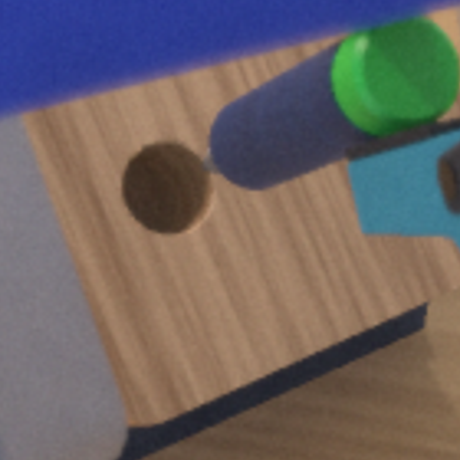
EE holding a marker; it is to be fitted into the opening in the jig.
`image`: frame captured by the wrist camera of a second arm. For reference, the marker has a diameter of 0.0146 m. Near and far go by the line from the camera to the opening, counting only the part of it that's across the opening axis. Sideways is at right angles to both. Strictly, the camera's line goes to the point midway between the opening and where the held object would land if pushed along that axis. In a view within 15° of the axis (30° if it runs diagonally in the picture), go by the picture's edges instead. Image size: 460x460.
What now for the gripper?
It's lined up and straight, so slide it straight in.
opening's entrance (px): [168, 187]
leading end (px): [205, 166]
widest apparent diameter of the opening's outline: 93 px
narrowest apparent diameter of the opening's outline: 89 px
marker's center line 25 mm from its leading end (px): [252, 144]
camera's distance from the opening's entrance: 33.2 cm
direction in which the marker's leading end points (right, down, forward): [-0.29, 0.14, 0.95]
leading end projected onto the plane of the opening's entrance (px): [168, 185]
